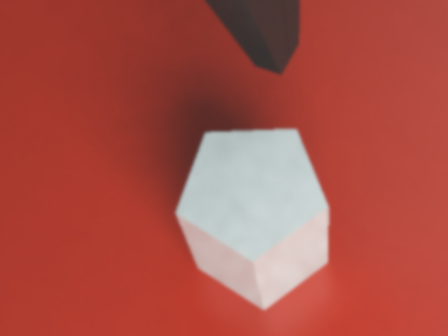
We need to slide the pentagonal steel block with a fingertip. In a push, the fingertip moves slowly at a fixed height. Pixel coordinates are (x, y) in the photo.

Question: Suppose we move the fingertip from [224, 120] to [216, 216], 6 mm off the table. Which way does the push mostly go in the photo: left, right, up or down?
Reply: down

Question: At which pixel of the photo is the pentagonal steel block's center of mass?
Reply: [257, 218]

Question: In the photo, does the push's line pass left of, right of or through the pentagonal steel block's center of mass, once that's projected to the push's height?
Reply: Left of it

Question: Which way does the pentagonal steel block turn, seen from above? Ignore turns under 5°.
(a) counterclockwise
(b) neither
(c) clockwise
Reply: a
